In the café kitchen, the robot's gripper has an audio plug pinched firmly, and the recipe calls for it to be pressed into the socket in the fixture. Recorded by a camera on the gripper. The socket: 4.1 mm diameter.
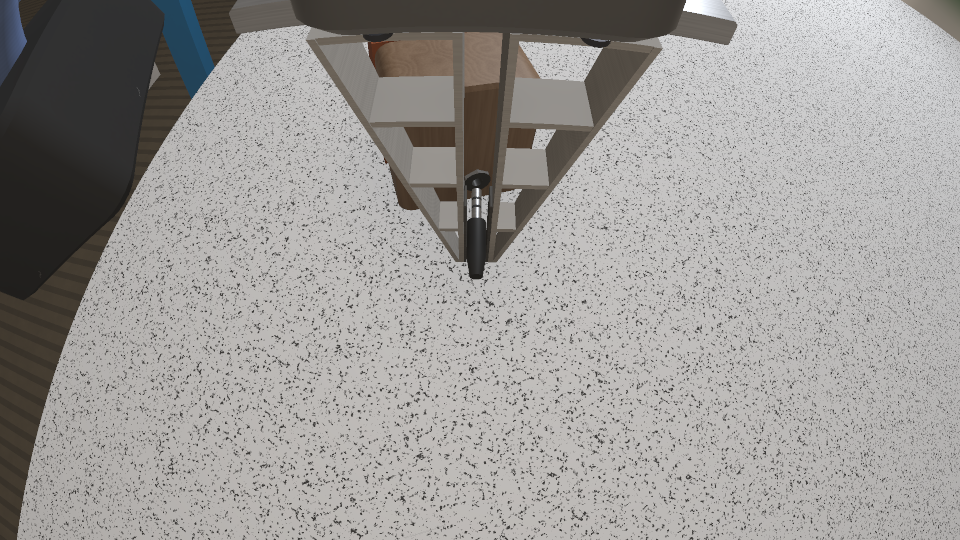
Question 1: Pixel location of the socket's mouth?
(477, 182)
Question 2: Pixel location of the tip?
(476, 189)
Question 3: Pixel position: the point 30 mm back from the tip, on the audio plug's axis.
(476, 263)
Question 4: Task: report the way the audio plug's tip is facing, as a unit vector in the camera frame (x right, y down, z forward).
[0.00, -0.90, 0.44]
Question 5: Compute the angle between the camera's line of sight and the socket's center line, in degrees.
54°
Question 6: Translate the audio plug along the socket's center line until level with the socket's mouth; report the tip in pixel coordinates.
(474, 185)
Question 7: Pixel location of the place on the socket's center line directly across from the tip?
(479, 186)
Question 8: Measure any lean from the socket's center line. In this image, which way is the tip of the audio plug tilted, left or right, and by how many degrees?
Right, 17 degrees
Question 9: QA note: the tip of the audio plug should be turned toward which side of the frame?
Left
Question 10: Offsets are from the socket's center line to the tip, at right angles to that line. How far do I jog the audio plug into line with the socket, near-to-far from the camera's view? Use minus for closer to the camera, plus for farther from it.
-1.1 mm
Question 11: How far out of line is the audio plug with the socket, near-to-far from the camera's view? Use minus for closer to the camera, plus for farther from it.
+1.1 mm
